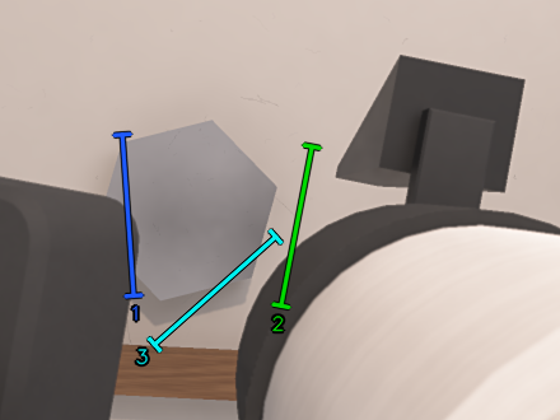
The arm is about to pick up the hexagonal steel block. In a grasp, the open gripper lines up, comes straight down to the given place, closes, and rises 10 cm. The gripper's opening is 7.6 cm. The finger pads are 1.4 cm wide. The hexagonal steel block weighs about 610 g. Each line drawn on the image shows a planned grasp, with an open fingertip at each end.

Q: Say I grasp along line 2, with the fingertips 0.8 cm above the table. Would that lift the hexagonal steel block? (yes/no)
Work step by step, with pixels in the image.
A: Open fingertips: (281, 305) and (312, 146)
Way in: clear.
Between the pads: nothing. They close 0.6 cm to the side of it.
Answer: no
